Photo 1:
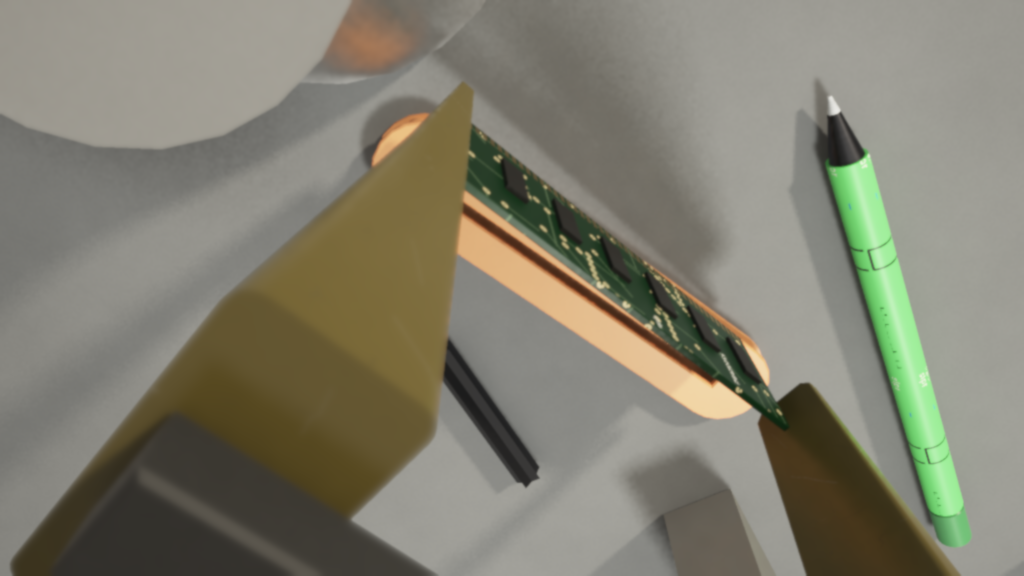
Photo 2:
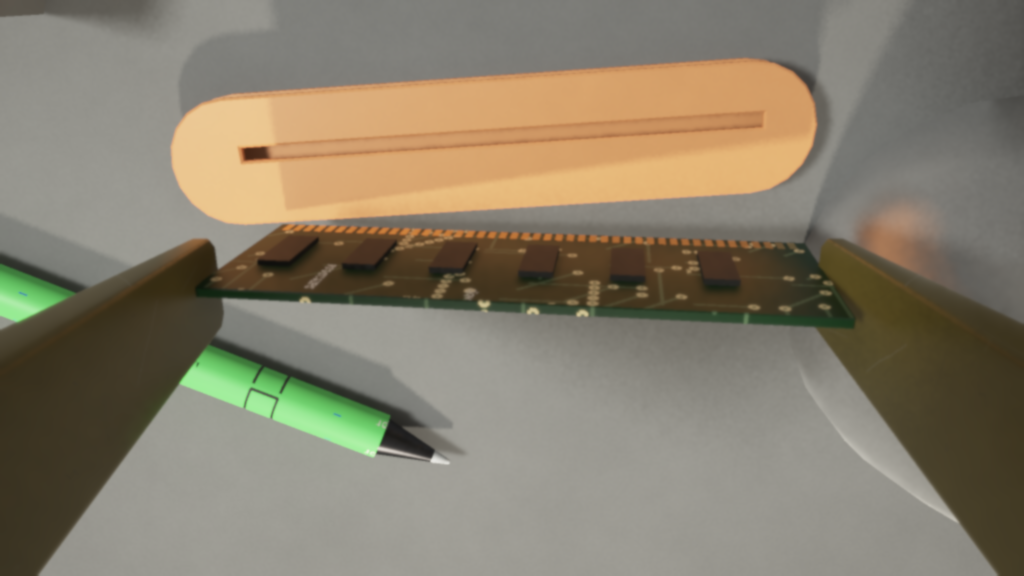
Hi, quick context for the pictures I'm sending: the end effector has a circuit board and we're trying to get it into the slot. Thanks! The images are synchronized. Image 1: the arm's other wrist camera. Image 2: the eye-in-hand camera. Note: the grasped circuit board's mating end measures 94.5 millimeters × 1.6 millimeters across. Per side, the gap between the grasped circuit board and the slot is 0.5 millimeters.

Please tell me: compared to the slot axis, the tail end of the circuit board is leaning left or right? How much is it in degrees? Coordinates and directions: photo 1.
Right, 4°
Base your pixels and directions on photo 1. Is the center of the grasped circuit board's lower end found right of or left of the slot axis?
Right
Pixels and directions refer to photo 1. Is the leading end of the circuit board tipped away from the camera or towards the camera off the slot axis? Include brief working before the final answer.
Leading end at (605, 234)
30 mm back along its center line: (633, 304)
If it were straight, that would be at (621, 296)
The difference has a component of 11.0 px away from the camera
At about 4.48 px/mm, that's 11.0 / 4.48 = 2.5 mm
Its tail end leans asin(2.5 / 30) = 5° that way, so its leading end points towards the camera
Answer: Towards
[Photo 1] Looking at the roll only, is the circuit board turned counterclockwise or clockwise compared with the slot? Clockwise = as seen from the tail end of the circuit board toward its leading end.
Clockwise
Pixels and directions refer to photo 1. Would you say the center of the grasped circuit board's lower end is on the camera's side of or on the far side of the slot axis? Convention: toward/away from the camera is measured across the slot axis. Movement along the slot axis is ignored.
Camera's side
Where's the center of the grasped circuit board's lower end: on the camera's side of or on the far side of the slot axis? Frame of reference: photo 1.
Camera's side
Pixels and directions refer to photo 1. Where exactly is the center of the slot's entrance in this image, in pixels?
(574, 285)
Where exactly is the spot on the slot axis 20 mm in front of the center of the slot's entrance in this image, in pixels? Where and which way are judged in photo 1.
(580, 326)
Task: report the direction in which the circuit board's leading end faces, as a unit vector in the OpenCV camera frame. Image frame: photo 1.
[-0.09, -0.52, 0.85]
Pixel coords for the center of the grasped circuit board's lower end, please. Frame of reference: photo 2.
(533, 237)
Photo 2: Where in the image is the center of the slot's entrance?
(498, 137)
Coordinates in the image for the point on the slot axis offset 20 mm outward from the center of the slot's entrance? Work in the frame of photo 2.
(493, 160)
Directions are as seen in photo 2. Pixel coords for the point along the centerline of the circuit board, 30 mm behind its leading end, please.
(511, 297)
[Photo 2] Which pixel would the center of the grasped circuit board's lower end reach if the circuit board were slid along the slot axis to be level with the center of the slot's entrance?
(534, 225)
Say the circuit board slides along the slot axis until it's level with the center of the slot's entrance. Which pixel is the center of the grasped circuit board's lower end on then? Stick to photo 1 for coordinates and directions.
(602, 221)
